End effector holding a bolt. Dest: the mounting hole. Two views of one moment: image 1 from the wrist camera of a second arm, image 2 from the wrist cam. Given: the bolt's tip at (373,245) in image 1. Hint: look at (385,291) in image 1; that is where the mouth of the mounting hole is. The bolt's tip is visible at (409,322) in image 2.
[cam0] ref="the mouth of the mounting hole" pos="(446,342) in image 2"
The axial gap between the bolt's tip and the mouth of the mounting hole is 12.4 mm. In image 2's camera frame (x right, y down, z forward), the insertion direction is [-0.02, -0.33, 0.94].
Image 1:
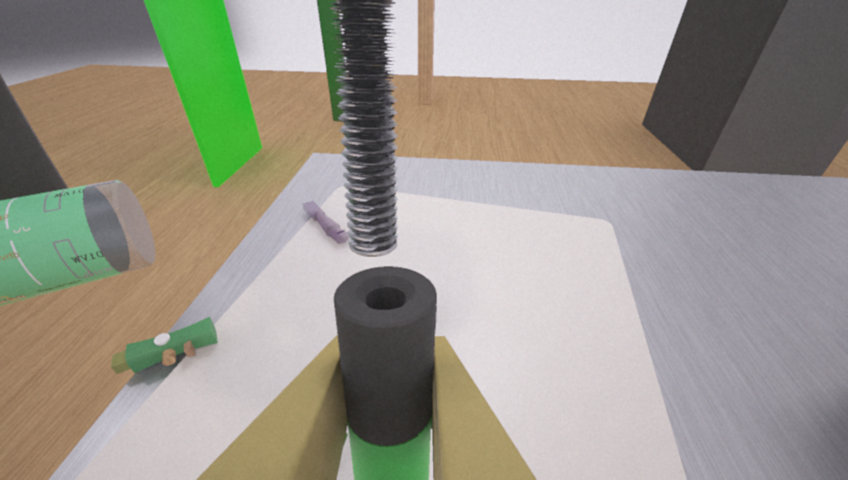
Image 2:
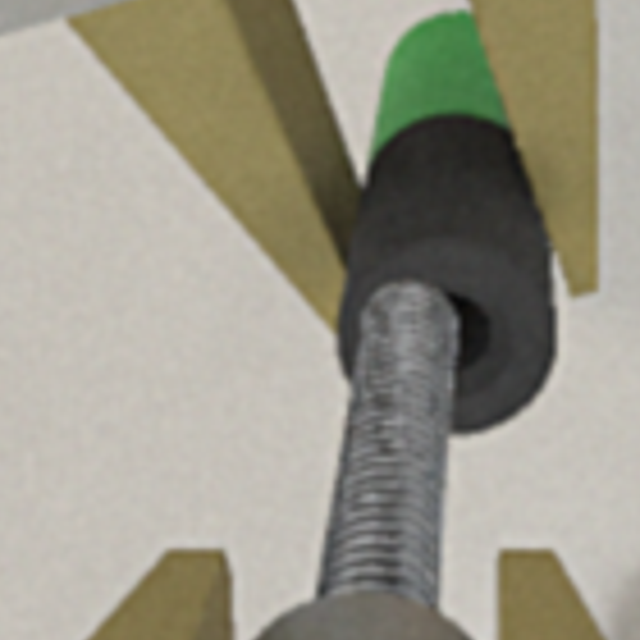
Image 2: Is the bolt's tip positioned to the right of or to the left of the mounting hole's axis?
Left
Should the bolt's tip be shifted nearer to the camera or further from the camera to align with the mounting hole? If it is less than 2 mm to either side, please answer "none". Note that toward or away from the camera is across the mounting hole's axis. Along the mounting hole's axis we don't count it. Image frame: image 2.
Further
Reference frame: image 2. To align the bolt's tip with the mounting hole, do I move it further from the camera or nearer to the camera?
Further
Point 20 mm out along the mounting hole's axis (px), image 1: (381,165)
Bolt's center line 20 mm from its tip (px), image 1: (365,61)
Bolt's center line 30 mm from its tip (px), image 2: (374,622)
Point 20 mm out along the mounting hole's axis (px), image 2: (438,498)
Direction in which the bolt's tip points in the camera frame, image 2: [-0.01, -0.33, 0.94]
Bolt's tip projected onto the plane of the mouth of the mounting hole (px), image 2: (417,240)
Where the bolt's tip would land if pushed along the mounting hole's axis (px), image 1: (377,326)
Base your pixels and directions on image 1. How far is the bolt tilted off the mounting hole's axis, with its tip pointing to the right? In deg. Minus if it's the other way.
0
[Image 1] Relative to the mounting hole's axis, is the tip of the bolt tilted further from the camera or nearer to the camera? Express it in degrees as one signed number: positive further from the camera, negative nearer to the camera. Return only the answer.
0
